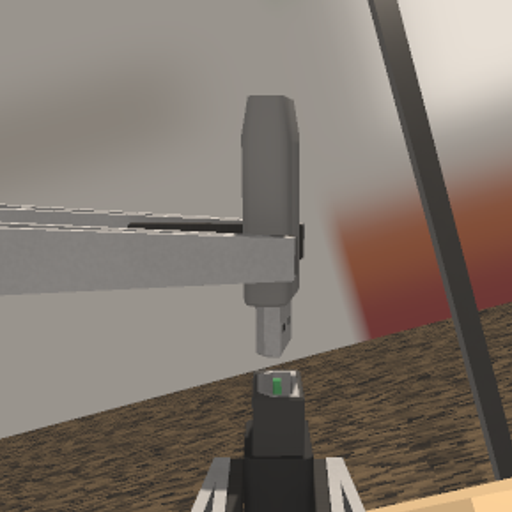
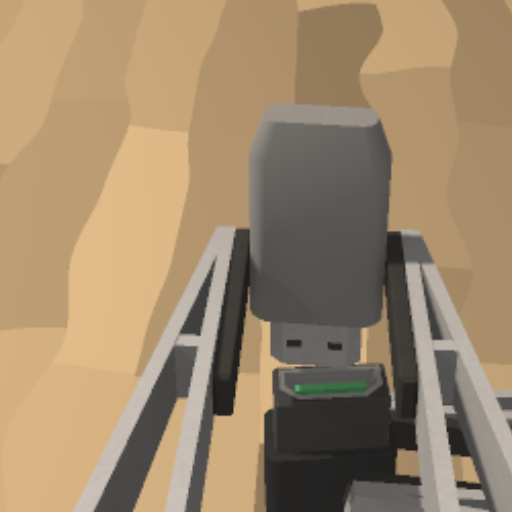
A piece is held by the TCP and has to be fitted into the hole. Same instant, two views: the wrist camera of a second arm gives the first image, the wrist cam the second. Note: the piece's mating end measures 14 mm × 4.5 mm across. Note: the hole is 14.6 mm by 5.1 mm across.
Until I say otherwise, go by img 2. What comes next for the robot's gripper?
Turn the piece 10° counterclockwise, as seen from its back end. Move the piece 2.6 mm right and 0.9 mm away from the camera. Then slide it straight in.

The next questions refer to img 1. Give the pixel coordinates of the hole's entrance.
(277, 383)

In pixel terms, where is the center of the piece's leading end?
(273, 347)

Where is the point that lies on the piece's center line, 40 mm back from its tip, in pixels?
(271, 110)

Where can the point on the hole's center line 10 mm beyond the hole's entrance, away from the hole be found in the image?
(277, 326)

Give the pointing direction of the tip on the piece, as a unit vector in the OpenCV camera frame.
[0.01, 0.97, 0.24]

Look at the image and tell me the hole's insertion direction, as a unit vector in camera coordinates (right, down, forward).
[0.00, 0.97, 0.24]

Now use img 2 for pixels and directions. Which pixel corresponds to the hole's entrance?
(331, 382)

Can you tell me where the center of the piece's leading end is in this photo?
(315, 357)

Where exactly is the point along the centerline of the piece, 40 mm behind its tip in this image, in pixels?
(321, 127)

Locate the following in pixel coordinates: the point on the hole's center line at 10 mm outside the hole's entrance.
(332, 331)

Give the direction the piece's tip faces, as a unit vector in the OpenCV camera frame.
[-0.02, 0.91, 0.42]

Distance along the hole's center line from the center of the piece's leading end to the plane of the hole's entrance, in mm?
5.7 mm

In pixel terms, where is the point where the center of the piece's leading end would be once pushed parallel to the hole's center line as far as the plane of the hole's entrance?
(314, 385)

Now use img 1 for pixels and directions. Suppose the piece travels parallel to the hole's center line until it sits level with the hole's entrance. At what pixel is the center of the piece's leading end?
(273, 378)
